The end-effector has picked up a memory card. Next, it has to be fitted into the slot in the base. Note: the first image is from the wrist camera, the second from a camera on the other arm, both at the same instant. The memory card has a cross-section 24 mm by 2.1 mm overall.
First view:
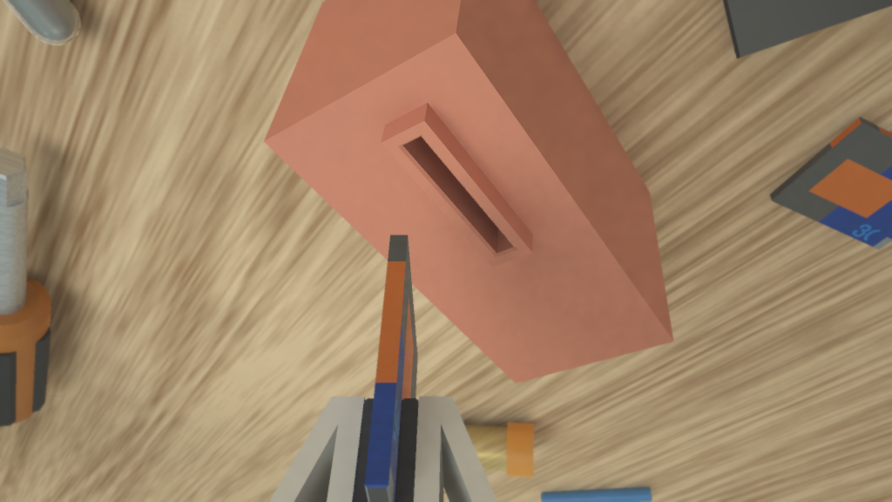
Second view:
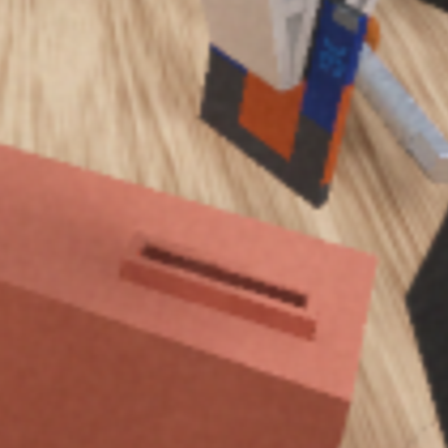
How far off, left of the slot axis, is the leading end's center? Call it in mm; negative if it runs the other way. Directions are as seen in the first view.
5.9
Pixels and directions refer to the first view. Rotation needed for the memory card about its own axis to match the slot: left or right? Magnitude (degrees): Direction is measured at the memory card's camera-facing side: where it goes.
left, 33°
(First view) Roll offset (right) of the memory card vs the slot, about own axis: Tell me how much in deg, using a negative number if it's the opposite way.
33
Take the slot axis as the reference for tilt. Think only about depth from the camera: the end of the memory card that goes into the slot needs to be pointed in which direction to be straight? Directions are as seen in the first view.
Toward the camera
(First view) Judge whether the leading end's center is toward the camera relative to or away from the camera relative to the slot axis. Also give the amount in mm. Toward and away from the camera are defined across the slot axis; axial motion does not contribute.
away, 2.7 mm
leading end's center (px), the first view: (405, 300)
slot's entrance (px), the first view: (461, 201)
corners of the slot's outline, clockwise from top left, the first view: (402, 147), (420, 138), (513, 248), (496, 255)
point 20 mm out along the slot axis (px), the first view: (450, 310)
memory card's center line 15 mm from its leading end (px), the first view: (398, 397)
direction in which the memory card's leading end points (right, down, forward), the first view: [0.01, -0.70, 0.71]
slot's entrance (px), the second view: (221, 273)
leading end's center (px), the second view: (259, 160)
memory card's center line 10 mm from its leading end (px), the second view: (269, 106)
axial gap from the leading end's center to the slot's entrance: 17.2 mm
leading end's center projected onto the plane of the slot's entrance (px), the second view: (241, 252)
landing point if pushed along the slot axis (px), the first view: (420, 209)
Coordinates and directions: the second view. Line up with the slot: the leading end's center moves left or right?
left
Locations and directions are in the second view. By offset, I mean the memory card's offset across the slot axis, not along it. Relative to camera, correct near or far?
Near
